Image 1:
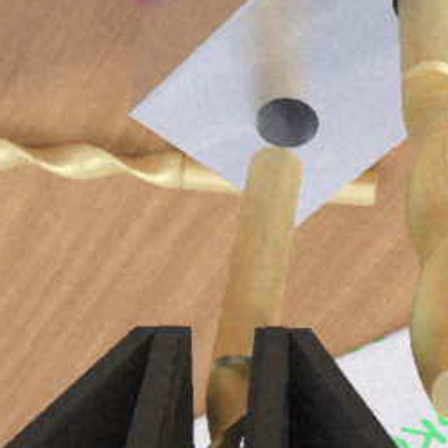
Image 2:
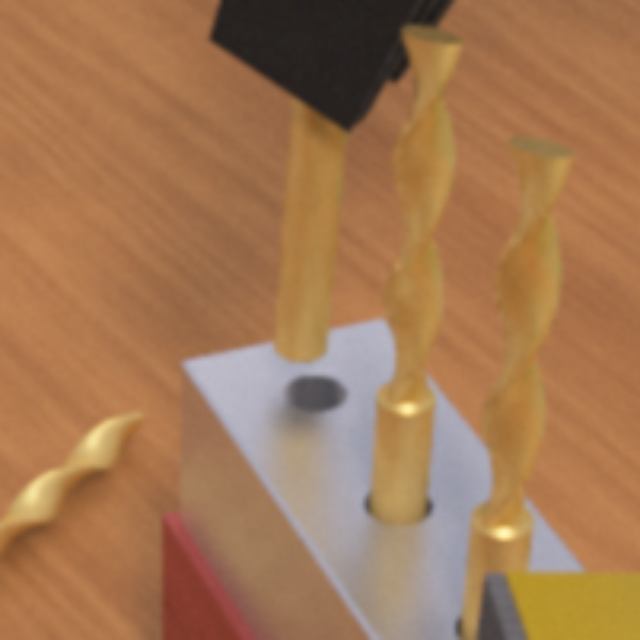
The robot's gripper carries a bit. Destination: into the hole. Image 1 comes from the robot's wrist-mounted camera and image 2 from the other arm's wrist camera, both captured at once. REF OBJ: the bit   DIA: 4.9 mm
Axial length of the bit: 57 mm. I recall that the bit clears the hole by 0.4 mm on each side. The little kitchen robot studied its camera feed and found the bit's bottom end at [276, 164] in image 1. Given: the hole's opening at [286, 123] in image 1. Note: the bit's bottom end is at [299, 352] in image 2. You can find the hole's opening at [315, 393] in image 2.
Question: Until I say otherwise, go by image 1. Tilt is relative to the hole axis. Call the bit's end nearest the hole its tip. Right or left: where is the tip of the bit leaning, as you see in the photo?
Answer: right

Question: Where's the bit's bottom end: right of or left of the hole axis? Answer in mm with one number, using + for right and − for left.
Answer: -0.8

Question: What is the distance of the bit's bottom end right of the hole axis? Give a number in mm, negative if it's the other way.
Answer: -0.8

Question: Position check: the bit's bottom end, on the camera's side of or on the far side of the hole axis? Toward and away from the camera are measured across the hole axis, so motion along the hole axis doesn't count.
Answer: Far side

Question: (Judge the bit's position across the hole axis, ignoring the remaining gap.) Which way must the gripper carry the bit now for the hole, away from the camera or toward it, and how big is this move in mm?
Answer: Toward the camera, 2.1 mm.
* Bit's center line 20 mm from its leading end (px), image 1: [247, 326]
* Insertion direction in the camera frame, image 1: [0.01, -0.77, 0.64]
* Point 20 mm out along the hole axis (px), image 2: [324, 195]
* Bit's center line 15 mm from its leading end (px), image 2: [312, 197]
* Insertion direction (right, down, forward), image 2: [0.00, 0.75, 0.66]
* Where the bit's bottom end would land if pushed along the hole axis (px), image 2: [298, 382]
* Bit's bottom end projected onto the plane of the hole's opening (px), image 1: [277, 141]

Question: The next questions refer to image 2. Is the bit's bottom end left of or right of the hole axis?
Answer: Left

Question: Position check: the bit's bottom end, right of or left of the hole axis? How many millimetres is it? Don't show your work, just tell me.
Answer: 1.5 mm left

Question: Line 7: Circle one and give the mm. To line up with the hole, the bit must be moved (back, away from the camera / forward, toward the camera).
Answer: Forward, toward the camera, 1.6 mm
